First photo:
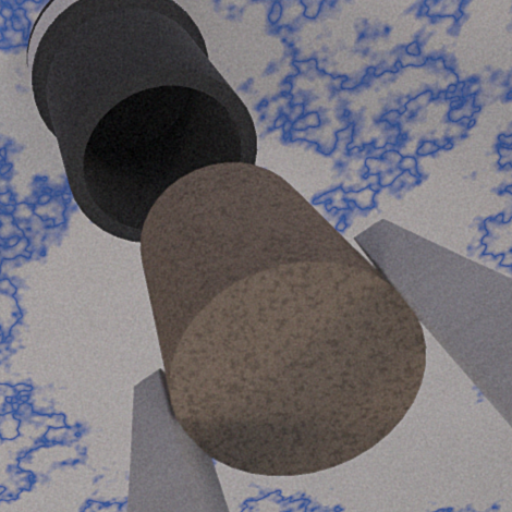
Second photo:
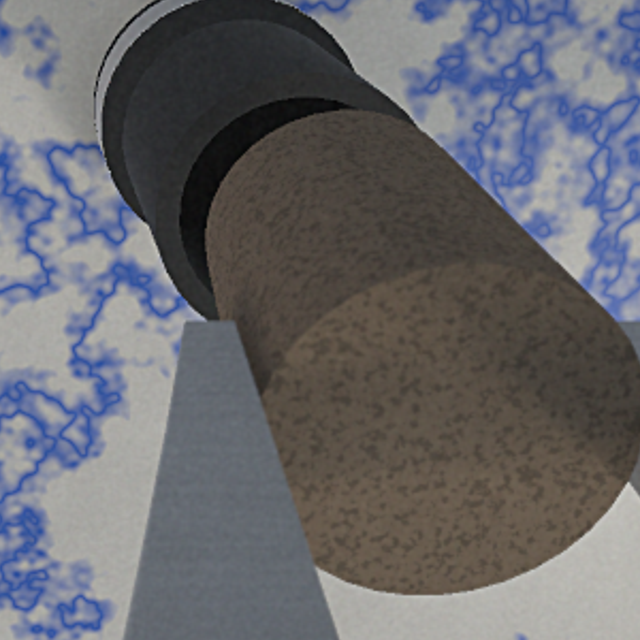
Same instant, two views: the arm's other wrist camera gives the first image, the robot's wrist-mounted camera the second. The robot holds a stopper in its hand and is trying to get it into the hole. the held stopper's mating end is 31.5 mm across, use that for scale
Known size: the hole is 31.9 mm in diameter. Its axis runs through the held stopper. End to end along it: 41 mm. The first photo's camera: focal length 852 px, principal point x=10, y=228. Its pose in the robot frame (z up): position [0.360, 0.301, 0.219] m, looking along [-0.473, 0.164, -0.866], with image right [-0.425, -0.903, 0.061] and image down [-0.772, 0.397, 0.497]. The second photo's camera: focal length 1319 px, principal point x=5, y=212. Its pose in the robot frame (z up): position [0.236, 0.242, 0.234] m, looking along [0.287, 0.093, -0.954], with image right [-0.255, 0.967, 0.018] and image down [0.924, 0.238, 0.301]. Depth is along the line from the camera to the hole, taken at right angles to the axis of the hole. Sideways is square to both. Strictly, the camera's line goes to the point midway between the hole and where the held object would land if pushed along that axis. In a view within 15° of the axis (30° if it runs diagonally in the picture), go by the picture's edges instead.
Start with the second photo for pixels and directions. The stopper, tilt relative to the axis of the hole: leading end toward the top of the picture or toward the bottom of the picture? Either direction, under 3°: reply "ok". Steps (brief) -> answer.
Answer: Leading end at x=336, y=233
30 mm back along its center line: x=410, y=370
If it were straight, that would be at x=420, y=337
The difference has a component of 34.8 px toward the bottom of the picture
At about 10.06 px/mm, that's 34.8 / 10.06 = 3.5 mm
Its rear end leans asin(3.5 / 30) = 7° that way, so its leading end points toward the top of the picture
=> up

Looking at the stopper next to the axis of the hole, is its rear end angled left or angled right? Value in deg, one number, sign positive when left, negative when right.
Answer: 1

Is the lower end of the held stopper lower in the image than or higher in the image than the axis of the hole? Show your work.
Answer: Leading end at x=336, y=233, hole at x=298, y=213
Gap along the axis ≈ 26.7 mm
Pushed straight in, it lands at x=284, y=169
Its miss has a component of 43.9 px toward the top of the picture
Scale that way ≈ 7.2 px/mm
Offset = 43.9 / 7.2 = 6.1 mm
=> higher
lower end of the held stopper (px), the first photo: x=224, y=242
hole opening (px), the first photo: x=162, y=161
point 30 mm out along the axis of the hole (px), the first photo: x=200, y=236
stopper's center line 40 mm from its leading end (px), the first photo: x=293, y=370
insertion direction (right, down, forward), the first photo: [-0.06, -0.50, 0.87]
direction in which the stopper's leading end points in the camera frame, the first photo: [0.00, -0.41, 0.91]
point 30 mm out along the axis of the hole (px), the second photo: x=359, y=294
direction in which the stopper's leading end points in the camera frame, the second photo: [0.00, -0.41, 0.91]
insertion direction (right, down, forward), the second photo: [-0.02, -0.30, 0.95]
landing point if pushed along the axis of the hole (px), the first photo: x=188, y=174
